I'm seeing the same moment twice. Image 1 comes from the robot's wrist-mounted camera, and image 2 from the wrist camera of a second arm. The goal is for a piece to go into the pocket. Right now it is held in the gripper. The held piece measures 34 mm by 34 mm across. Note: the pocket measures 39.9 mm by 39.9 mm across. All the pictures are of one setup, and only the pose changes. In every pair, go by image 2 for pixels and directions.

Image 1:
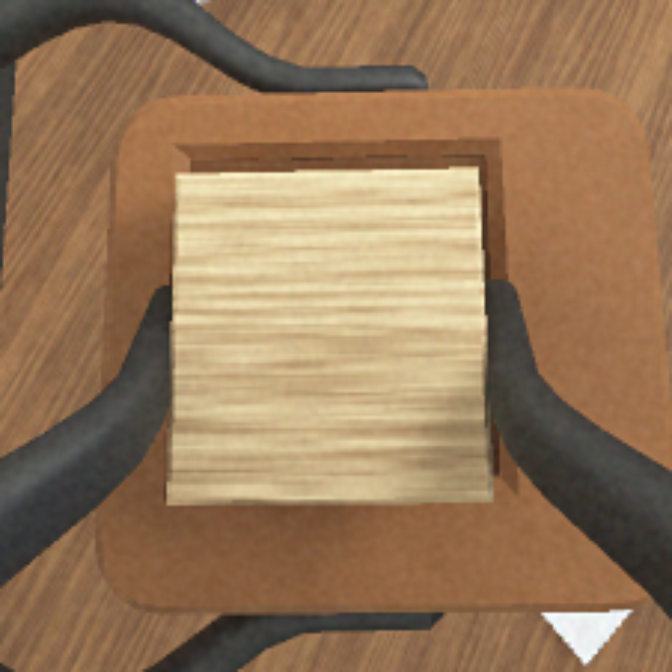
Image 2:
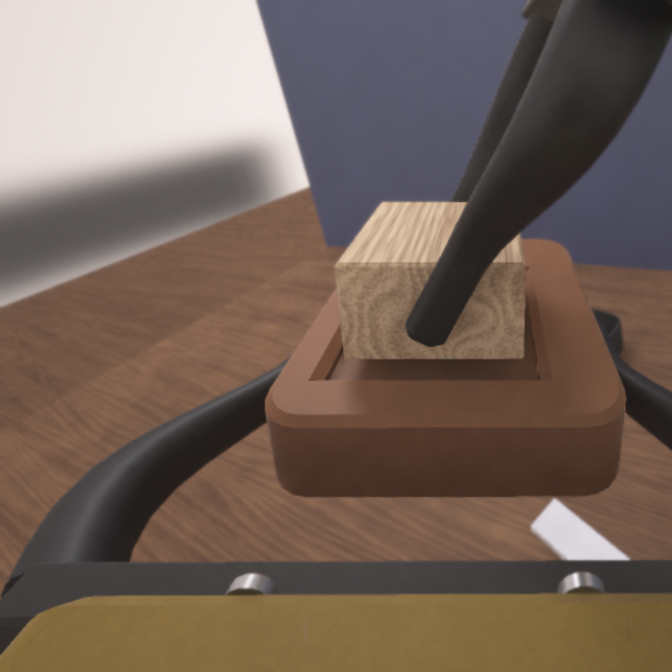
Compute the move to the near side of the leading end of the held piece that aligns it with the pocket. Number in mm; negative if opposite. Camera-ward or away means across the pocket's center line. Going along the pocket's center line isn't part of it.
0

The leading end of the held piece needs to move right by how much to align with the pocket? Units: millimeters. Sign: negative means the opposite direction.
0

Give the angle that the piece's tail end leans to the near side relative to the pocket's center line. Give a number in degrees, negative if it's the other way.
0

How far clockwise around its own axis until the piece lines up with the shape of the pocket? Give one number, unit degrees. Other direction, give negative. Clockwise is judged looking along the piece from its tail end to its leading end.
0

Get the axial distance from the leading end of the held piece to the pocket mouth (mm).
0 mm

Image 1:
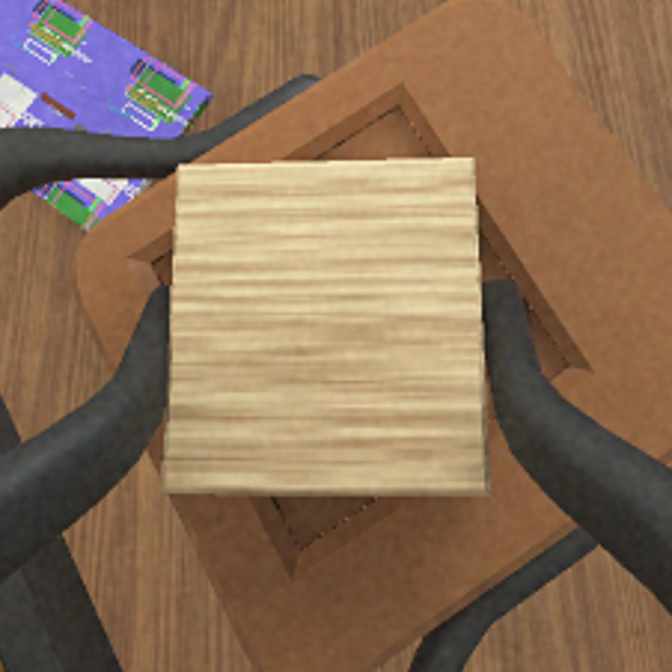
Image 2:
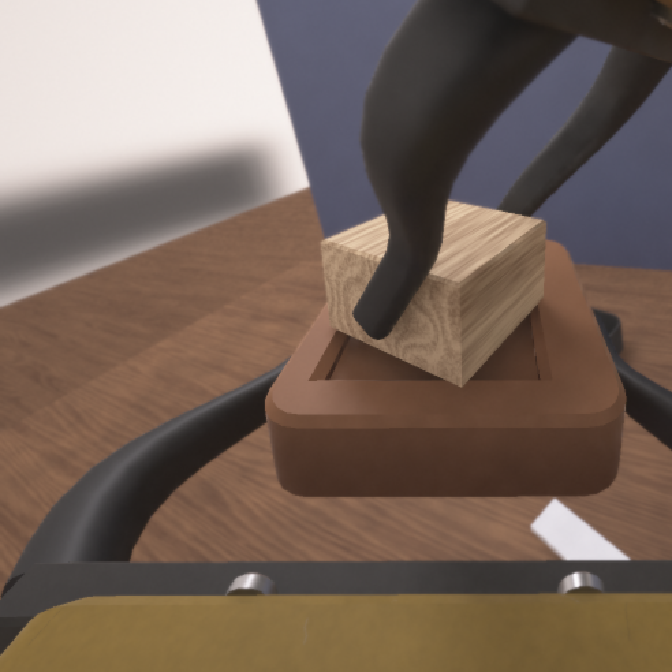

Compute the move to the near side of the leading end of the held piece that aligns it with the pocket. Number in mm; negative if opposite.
-1

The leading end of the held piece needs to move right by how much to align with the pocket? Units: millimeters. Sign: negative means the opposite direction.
0

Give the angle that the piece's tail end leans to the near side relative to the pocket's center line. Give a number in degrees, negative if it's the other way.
0

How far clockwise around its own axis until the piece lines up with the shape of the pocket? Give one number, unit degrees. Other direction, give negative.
-31

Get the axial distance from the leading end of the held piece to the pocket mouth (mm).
0 mm

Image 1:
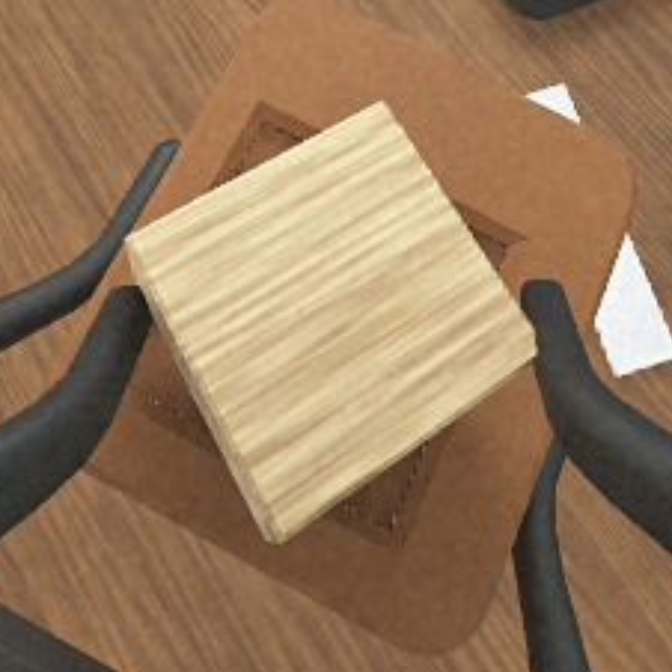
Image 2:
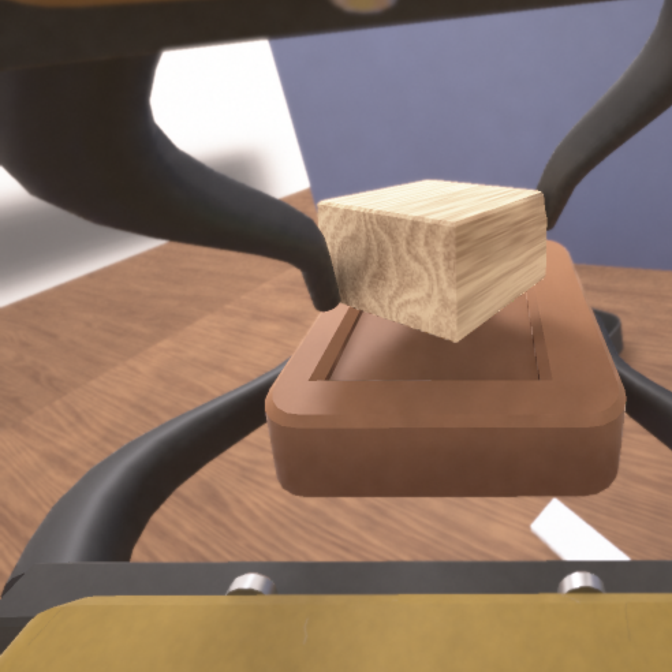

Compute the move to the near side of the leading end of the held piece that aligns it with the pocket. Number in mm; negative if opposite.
-3

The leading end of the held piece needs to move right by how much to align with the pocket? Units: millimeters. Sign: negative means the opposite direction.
0

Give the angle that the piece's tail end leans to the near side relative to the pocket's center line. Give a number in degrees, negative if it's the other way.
-7

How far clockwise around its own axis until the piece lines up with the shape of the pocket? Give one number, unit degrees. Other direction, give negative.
-32

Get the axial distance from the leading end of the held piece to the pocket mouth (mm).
8 mm

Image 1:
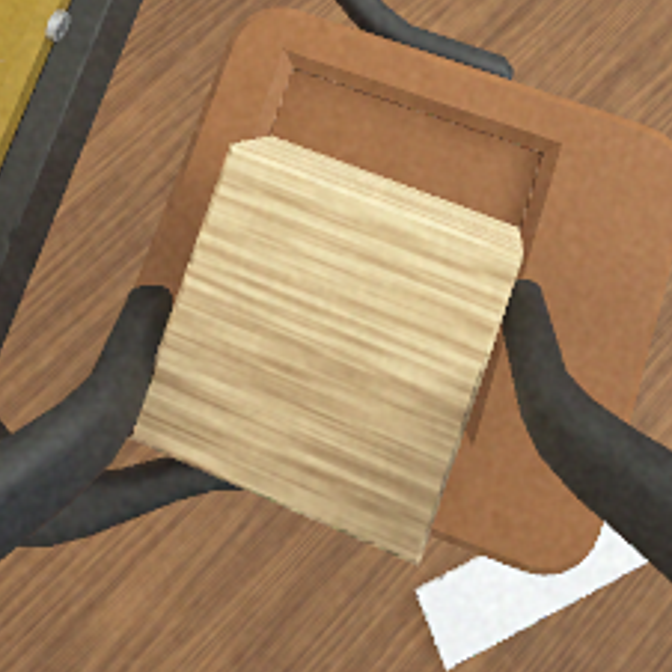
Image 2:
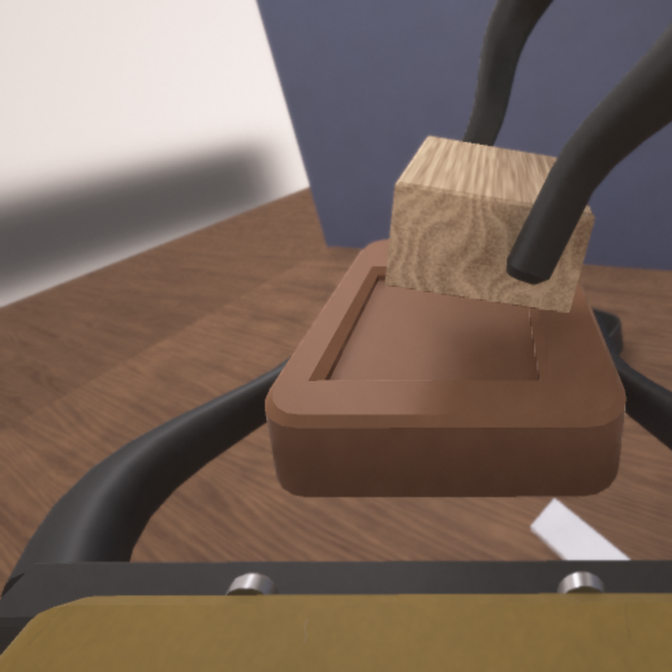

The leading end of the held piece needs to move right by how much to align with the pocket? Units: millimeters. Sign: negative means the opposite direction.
-9

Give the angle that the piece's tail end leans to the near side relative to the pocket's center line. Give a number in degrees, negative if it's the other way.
+4

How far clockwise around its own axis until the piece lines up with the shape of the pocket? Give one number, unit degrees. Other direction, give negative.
-1

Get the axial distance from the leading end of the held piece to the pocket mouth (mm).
14 mm

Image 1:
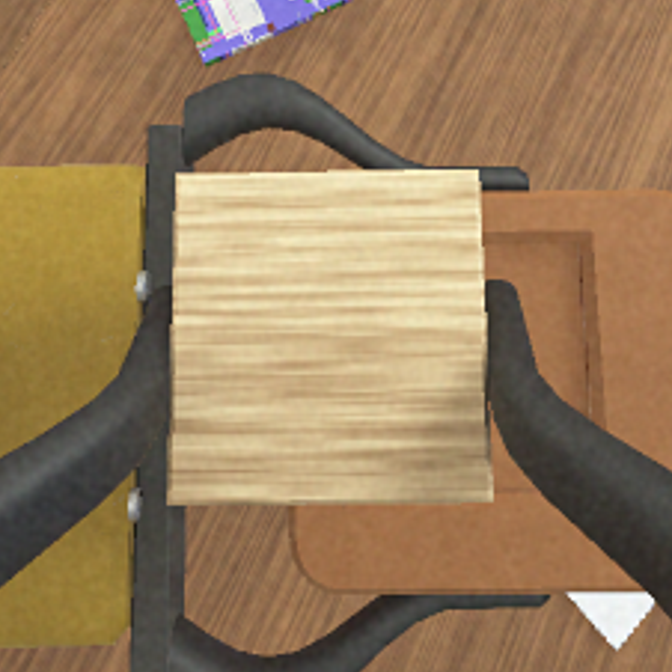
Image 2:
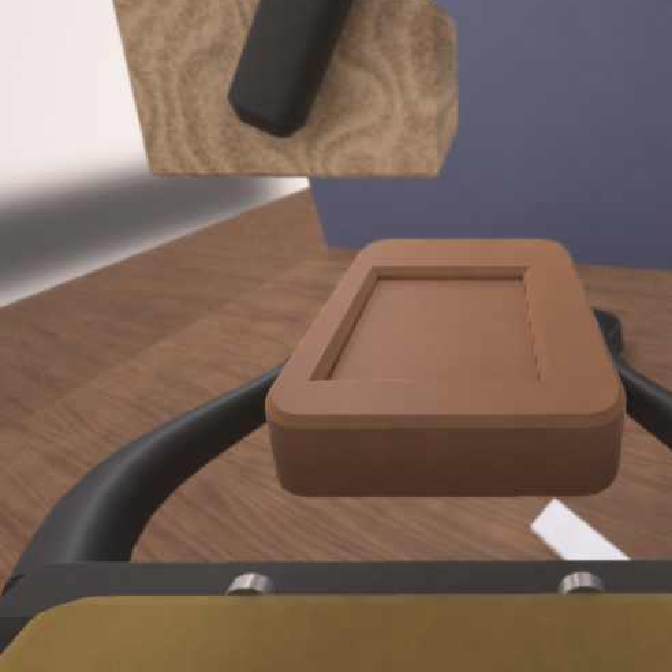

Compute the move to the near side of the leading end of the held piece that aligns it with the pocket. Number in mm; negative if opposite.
-17

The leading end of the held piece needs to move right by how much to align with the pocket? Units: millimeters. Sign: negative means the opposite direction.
+17

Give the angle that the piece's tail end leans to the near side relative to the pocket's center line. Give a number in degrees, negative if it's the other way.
0

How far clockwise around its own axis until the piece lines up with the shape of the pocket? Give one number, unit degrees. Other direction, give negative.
0

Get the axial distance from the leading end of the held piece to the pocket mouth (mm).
42 mm

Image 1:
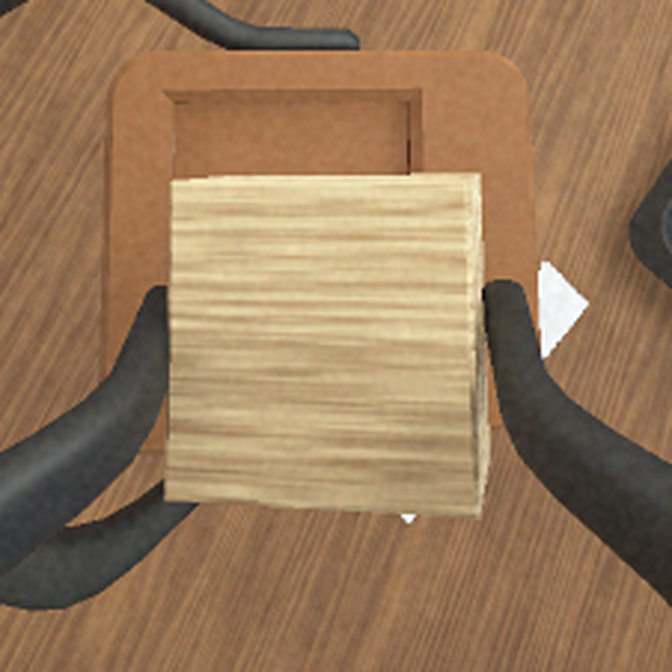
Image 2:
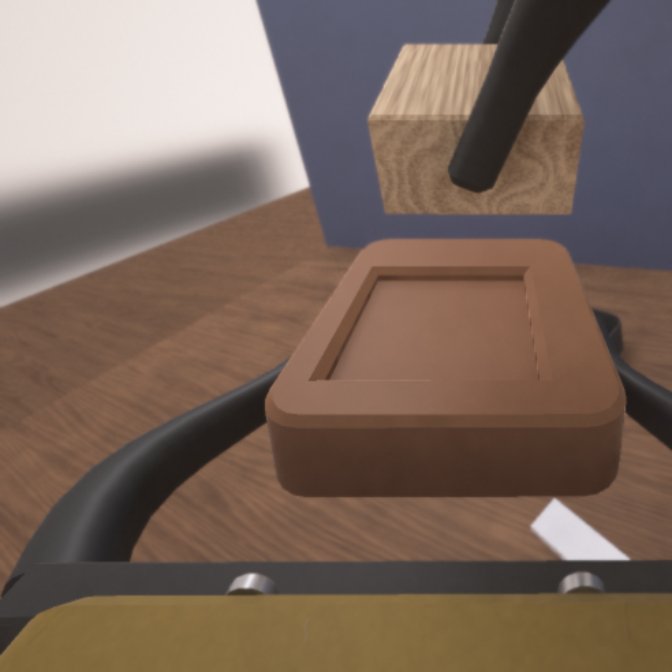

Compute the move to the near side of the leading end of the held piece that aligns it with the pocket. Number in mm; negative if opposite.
+3

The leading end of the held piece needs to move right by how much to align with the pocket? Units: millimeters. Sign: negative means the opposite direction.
-9

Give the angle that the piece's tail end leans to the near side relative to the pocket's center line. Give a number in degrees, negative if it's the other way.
+20

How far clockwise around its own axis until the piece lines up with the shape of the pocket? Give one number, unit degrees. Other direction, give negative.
0

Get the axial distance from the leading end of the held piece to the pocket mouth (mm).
34 mm
